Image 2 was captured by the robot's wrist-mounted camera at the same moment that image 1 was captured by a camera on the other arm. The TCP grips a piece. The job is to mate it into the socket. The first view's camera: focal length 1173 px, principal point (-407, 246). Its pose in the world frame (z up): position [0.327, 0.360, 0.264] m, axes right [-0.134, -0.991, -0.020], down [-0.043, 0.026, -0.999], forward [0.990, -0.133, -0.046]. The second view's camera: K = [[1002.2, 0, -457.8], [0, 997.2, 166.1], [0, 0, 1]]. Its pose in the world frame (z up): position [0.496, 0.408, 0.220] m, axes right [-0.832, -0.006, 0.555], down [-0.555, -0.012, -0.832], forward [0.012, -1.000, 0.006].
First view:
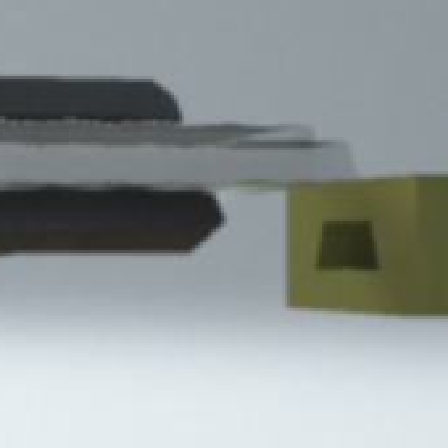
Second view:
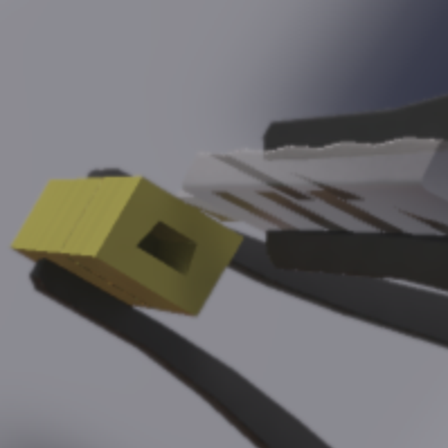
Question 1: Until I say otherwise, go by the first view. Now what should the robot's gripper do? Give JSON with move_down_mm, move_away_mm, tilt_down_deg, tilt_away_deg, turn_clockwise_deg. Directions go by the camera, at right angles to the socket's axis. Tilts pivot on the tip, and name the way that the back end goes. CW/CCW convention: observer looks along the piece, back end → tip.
{"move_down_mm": 7.4, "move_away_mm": -0.7, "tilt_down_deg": 0, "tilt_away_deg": 0, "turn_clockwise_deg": 4}
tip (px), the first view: (331, 165)
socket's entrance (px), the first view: (346, 246)
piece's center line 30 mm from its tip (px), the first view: (22, 162)
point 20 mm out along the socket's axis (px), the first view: (142, 246)
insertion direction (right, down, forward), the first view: [0.99, 0.00, 0.13]
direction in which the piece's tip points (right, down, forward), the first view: [0.99, 0.00, 0.13]
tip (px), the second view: (201, 196)
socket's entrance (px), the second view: (169, 246)
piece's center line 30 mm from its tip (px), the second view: (403, 195)
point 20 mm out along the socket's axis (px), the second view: (285, 255)
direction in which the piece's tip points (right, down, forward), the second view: [-0.01, 0.03, 1.00]
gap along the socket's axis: 0.12 cm
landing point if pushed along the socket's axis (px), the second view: (195, 196)
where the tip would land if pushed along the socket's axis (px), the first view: (342, 165)

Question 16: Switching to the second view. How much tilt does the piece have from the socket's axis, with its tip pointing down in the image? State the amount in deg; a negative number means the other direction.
-0.1
